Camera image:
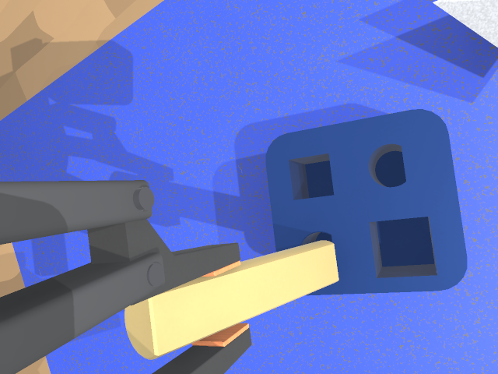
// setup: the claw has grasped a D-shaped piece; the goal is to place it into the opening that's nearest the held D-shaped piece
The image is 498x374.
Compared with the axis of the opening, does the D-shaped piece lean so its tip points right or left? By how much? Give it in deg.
right, 20°

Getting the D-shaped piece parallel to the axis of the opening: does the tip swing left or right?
left

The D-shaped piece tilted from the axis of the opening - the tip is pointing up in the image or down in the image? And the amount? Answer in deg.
up, 4°

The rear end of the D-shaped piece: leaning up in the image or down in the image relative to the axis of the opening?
down

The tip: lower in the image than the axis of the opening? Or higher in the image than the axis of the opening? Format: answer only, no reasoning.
lower

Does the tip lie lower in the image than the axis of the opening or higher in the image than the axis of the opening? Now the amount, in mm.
lower, 2.2 mm

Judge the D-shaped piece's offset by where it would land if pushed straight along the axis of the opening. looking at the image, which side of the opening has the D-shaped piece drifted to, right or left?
right

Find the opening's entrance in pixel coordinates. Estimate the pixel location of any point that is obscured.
(320, 253)

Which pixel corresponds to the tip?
(326, 261)

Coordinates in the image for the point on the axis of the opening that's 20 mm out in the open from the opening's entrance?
(307, 261)

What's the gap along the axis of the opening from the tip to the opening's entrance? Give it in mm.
Can't tell exactly from nearly end-on: roughly 0 to 10 mm. A look from the side would settle it.

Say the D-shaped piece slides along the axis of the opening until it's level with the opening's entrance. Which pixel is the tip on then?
(329, 259)
